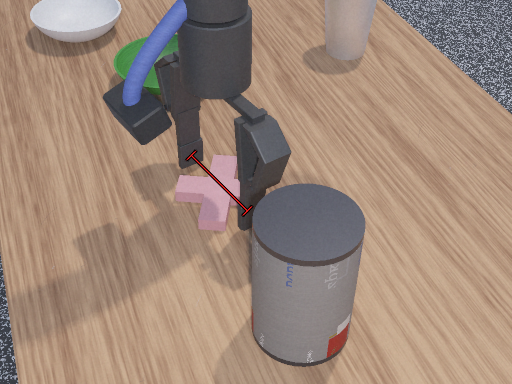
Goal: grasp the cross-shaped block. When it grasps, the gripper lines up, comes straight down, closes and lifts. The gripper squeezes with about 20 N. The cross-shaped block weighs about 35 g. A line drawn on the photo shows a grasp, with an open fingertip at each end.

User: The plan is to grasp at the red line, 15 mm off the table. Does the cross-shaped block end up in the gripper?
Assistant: No.
